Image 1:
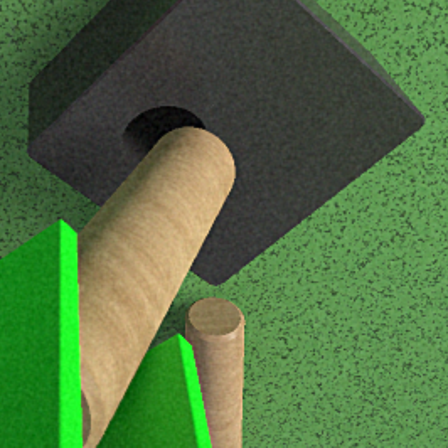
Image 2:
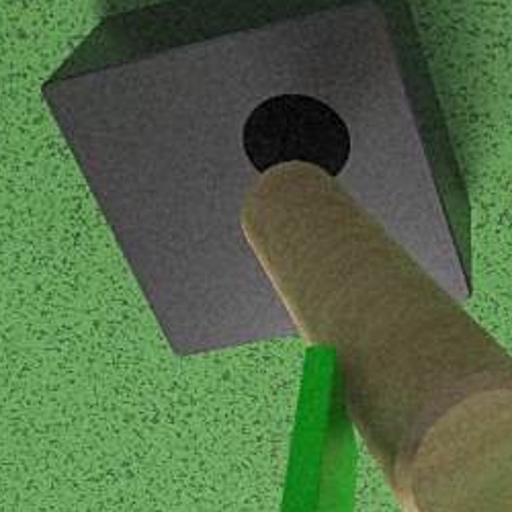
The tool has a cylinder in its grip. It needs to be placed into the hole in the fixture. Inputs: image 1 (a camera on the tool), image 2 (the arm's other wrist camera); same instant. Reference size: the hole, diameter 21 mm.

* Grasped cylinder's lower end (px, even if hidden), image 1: [193, 165]
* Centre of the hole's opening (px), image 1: [164, 143]
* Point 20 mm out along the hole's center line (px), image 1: [177, 194]
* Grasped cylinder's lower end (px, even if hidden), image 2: [290, 208]
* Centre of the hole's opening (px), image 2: [296, 142]
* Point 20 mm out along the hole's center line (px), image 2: [278, 199]
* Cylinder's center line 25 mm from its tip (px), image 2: [327, 257]
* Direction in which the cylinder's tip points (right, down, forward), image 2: [-0.36, -0.18, 0.92]
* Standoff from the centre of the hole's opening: 14.5 mm
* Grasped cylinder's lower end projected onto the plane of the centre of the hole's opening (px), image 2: [302, 167]
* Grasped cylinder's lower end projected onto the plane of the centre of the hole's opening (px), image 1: [183, 130]

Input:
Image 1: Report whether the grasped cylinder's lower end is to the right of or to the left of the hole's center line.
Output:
Right

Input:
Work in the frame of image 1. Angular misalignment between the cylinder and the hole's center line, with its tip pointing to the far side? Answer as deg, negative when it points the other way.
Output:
19

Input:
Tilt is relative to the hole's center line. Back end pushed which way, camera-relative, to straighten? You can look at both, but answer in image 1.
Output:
Away from the camera.

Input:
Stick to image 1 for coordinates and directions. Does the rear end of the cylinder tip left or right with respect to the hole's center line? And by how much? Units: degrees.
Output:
20° left

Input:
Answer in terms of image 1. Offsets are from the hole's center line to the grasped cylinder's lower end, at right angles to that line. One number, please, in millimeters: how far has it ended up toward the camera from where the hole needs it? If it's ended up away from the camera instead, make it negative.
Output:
+2.4 mm

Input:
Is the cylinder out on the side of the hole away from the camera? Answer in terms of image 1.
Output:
No

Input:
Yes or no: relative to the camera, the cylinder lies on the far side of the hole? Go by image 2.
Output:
Yes
